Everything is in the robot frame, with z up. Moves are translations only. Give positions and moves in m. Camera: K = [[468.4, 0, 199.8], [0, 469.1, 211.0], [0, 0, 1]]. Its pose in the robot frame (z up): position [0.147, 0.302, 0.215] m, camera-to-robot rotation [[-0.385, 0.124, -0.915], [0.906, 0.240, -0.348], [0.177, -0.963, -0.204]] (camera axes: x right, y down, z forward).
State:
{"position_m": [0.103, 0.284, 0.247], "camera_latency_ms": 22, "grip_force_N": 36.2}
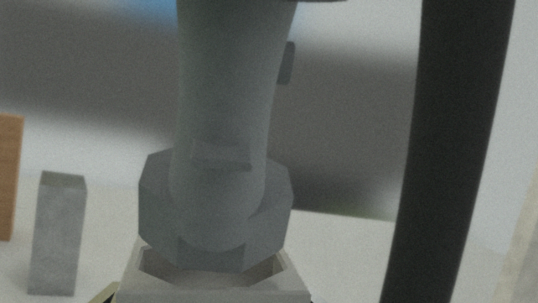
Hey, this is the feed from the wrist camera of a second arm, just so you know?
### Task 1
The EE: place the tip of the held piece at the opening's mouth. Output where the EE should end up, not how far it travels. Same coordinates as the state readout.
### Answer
[0.102, 0.285, 0.243]
